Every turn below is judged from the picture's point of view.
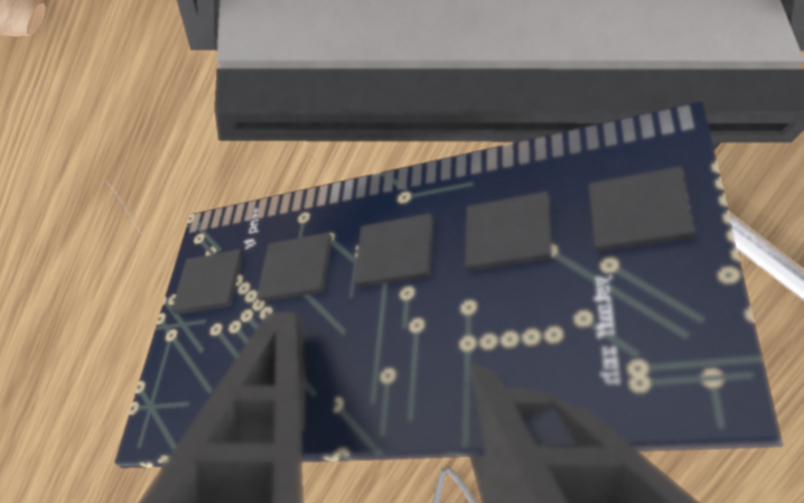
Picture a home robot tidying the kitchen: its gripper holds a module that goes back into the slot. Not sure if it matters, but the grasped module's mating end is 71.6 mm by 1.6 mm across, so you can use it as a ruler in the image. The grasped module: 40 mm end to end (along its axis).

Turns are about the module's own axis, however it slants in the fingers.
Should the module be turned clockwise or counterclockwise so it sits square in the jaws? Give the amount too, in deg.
29° clockwise
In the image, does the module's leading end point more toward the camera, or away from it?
Away
